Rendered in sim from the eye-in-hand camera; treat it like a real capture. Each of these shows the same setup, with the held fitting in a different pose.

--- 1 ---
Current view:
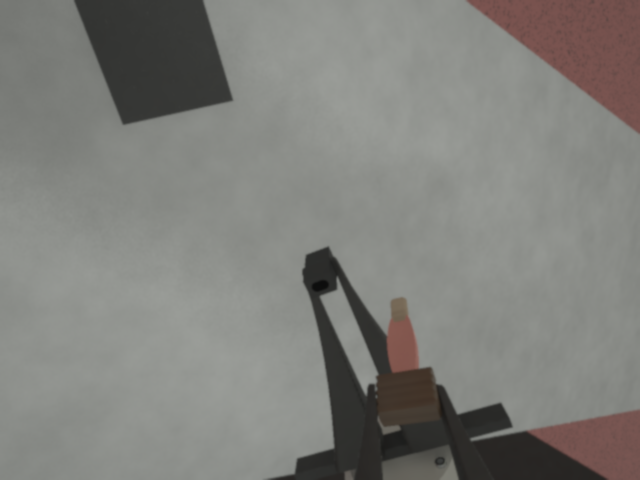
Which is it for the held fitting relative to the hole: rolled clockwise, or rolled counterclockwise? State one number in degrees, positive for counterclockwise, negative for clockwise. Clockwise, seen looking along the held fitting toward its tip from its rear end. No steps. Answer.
-3
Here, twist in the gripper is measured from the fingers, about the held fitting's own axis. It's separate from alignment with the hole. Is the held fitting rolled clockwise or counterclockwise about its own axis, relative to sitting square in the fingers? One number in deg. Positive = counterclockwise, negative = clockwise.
17
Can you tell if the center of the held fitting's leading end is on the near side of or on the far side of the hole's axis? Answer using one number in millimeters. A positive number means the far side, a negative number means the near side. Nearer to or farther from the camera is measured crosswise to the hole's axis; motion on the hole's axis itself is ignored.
8
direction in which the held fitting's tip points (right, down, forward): [0.13, -0.45, 0.88]
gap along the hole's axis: 5 mm

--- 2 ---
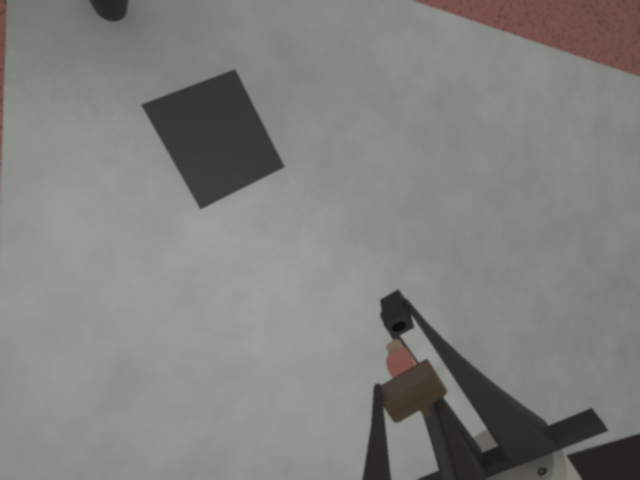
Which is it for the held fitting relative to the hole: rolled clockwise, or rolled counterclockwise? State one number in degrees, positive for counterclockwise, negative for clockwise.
-2
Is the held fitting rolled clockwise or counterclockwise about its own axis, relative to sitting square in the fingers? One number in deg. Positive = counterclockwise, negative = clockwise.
31
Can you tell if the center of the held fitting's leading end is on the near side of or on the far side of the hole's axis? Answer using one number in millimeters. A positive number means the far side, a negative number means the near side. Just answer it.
-7
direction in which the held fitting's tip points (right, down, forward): [0.08, -0.01, 1.00]
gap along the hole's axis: 22 mm

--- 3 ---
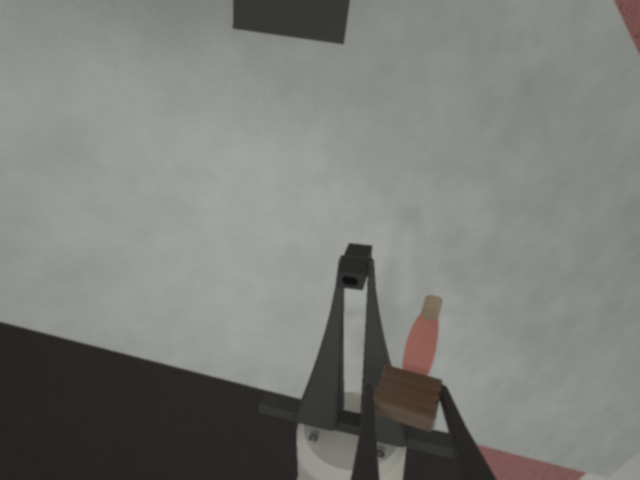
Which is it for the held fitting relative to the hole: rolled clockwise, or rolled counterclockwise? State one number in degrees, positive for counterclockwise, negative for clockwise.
2
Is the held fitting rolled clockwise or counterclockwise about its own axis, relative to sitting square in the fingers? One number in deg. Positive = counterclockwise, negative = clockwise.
1
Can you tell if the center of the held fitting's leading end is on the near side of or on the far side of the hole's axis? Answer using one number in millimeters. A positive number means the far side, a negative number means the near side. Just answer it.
-9
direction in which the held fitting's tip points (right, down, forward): [0.40, -0.49, 0.77]
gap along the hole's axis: 11 mm

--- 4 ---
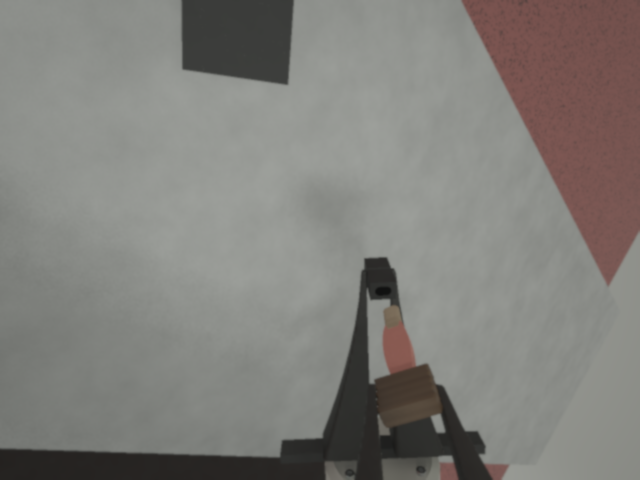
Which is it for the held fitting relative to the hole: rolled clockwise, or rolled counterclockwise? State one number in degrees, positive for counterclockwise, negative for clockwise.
22
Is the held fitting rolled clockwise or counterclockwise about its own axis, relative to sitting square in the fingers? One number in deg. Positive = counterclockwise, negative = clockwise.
22
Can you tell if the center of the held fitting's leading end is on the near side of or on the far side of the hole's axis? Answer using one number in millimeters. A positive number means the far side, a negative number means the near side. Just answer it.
-1
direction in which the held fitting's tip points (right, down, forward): [0.07, -0.36, 0.93]
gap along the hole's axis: 16 mm

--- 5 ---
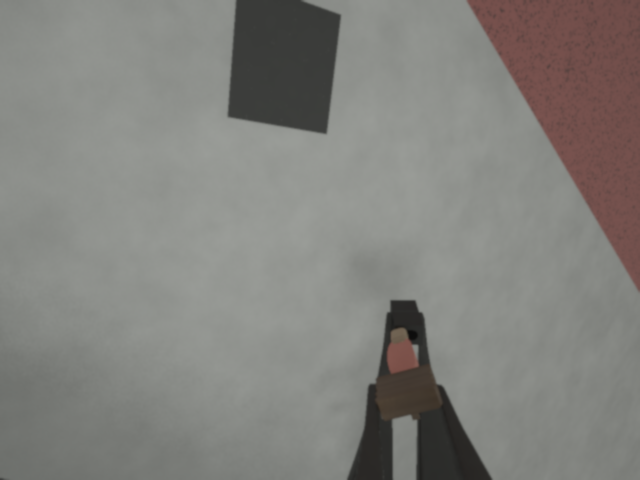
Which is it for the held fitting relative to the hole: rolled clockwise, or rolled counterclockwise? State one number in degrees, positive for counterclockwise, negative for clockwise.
19
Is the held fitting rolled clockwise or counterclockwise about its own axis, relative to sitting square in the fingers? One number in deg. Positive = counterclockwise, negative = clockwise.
18
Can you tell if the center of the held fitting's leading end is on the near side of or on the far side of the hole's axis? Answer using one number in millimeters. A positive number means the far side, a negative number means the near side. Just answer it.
-2
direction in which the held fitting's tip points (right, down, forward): [0.15, -0.13, 0.98]
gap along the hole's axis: 0 mm

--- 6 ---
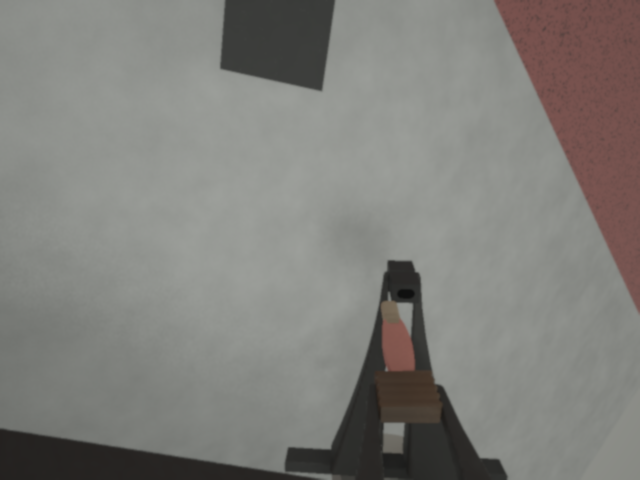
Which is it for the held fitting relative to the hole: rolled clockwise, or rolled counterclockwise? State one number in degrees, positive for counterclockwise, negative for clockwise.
2
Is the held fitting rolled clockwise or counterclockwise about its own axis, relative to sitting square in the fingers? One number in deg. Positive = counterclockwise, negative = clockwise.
0
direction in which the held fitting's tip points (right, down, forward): [0.05, -0.42, 0.91]
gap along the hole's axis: 9 mm

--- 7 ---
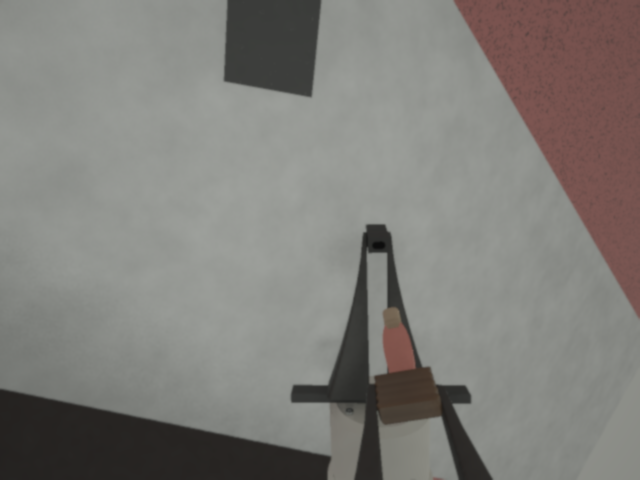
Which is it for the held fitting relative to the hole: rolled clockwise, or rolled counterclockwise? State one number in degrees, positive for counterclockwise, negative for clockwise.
12
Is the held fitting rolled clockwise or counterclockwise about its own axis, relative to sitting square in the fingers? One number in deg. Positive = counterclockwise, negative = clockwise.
12
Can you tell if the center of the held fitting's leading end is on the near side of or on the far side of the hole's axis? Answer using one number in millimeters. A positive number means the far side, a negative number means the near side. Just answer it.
6
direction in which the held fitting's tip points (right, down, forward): [0.07, -0.35, 0.94]
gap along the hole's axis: 55 mm

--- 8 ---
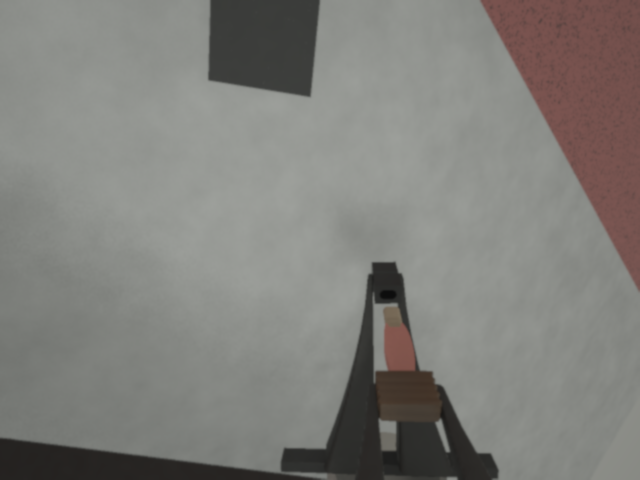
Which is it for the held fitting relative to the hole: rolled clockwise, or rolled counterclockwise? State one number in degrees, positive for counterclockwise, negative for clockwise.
0
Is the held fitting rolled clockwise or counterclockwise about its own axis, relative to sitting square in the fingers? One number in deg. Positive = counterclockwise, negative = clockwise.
0
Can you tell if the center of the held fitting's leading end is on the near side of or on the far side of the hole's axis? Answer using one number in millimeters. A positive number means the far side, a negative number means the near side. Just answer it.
0
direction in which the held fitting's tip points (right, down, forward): [0.07, -0.36, 0.93]
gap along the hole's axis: 12 mm
